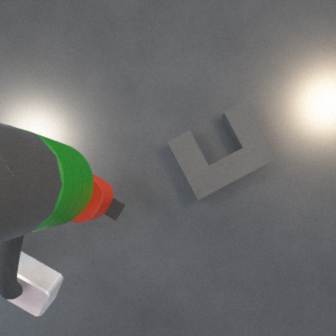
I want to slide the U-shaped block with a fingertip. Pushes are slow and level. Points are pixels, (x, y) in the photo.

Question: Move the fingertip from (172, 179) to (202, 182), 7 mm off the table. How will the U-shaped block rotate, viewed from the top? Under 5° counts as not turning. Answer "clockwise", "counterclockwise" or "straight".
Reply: counterclockwise
